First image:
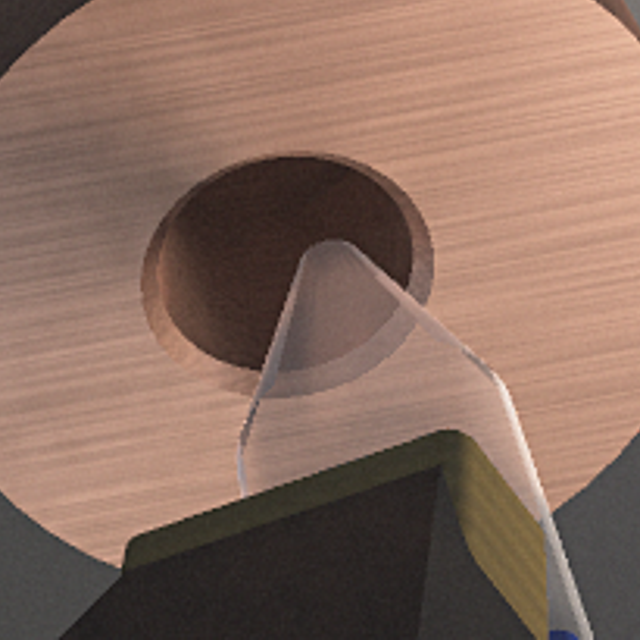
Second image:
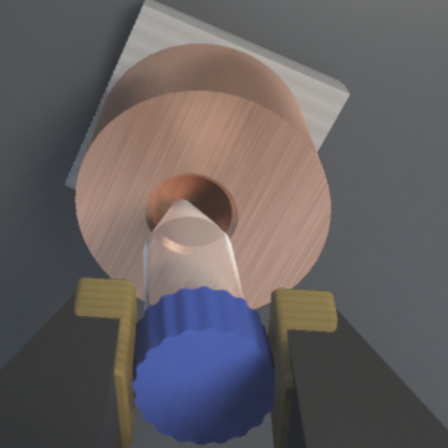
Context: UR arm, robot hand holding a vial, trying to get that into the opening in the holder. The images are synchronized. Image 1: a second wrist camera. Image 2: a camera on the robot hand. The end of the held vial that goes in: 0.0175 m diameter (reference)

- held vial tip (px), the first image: (330, 264)
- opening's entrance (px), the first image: (288, 277)
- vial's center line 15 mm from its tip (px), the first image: (373, 434)
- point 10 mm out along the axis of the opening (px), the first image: (307, 372)
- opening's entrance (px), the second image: (191, 214)
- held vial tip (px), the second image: (181, 208)
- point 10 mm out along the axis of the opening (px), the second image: (190, 242)
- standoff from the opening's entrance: 3.9 mm
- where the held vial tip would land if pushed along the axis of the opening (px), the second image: (182, 198)
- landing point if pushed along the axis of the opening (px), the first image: (322, 230)
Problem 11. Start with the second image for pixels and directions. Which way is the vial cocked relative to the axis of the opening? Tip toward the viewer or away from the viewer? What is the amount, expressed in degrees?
toward, 1 deg
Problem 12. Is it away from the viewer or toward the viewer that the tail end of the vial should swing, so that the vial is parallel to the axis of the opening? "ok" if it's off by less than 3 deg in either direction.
ok
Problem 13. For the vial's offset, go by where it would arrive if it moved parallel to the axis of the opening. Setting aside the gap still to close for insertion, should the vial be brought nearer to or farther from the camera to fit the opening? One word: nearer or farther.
farther
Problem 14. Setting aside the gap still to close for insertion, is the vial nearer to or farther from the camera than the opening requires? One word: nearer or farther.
nearer
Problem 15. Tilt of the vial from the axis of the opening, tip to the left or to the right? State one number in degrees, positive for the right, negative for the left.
-6
